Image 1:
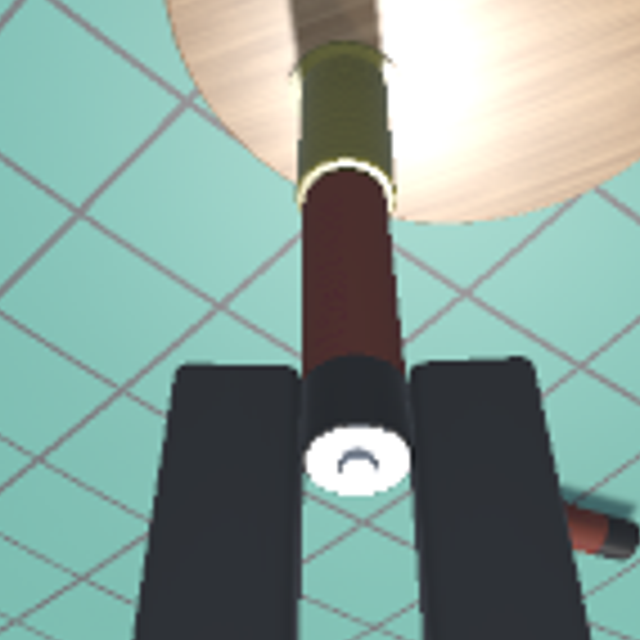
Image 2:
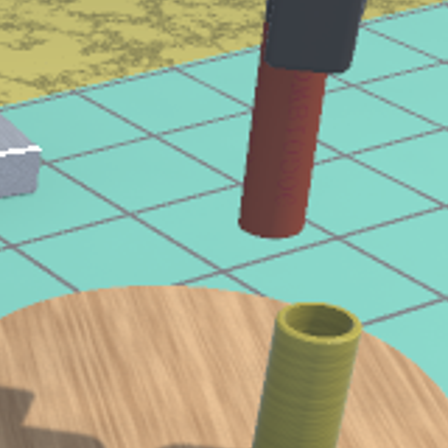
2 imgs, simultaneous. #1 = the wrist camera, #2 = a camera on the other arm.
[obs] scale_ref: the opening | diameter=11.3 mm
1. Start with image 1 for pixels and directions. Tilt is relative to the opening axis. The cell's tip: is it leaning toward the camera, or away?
away
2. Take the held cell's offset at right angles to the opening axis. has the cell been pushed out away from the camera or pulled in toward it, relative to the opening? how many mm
pulled in toward the camera, 10 mm
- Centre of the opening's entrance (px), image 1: x=346, y=199
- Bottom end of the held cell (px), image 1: x=345, y=204
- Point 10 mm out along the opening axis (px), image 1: x=346, y=242
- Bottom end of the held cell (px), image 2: x=270, y=226
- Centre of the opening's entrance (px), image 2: x=319, y=320
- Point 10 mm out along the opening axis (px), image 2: x=329, y=266
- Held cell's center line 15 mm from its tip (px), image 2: x=282, y=139
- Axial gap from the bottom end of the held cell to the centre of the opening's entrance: 16 mm
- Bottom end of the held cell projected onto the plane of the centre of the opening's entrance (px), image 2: x=255, y=311
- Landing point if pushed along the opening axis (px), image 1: x=344, y=138
